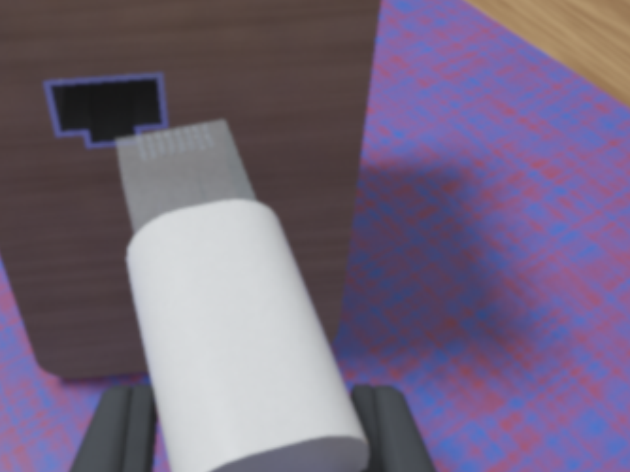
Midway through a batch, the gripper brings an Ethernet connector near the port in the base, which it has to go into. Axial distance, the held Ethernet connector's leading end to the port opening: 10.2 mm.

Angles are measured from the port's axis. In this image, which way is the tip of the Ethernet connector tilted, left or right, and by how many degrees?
Left, 9 degrees

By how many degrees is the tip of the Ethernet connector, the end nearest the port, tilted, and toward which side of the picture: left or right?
9° to the left

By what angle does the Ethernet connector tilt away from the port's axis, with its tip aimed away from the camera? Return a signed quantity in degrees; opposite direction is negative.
1

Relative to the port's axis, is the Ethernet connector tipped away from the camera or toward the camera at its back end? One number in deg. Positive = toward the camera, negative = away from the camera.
1

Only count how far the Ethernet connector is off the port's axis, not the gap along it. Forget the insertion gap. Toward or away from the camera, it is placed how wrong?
Too much toward the camera

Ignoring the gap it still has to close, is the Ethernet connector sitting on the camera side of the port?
Yes
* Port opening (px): [107, 105]
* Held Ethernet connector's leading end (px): [172, 150]
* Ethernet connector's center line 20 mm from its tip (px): [216, 295]
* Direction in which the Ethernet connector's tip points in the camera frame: [-0.27, -0.68, 0.68]
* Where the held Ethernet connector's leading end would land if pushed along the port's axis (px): [168, 90]
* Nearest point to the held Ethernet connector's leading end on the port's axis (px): [106, 165]
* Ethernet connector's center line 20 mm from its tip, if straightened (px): [182, 301]
